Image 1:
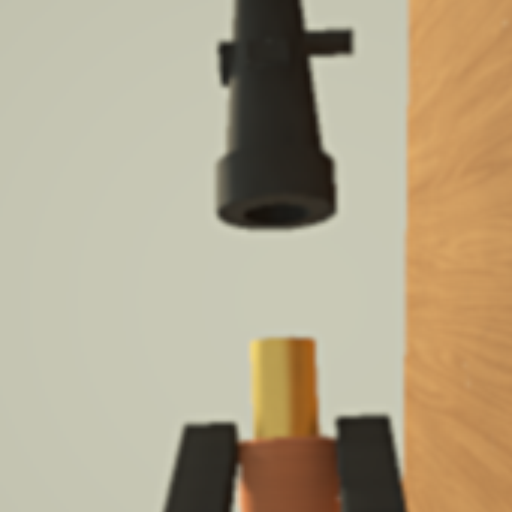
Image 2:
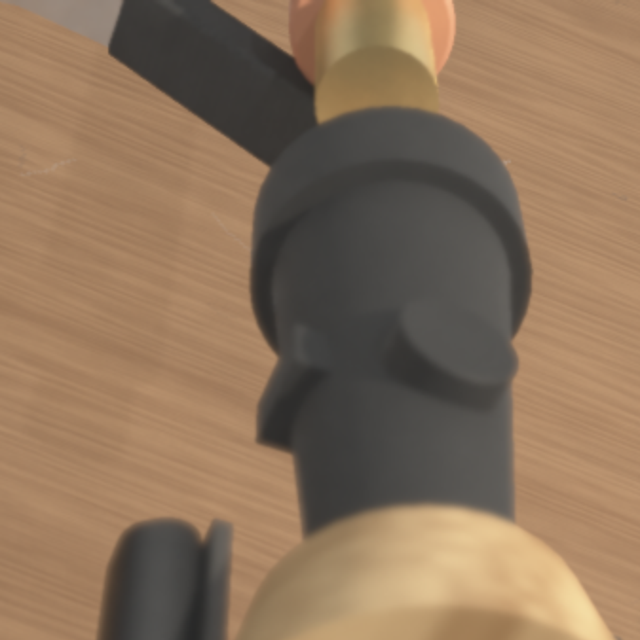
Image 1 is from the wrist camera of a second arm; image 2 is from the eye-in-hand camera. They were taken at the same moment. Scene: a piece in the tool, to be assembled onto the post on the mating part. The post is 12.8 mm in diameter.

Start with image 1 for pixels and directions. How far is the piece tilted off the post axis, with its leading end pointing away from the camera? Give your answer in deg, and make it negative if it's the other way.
0
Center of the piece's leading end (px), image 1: (277, 214)
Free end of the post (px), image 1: (282, 341)
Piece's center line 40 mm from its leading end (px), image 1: (269, 30)
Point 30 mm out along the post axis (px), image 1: (276, 194)
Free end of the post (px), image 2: (377, 104)
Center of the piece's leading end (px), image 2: (386, 229)
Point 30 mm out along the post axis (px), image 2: (388, 252)
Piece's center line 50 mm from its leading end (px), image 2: (413, 597)
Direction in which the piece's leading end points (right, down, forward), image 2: [-0.01, -0.65, 0.76]
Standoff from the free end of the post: 25.8 mm
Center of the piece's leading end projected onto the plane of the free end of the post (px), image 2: (377, 104)
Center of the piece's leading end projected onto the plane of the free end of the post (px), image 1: (282, 341)

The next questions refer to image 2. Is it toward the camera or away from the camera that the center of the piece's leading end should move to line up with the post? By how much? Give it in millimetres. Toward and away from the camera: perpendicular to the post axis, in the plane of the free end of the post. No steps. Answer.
0.0 mm
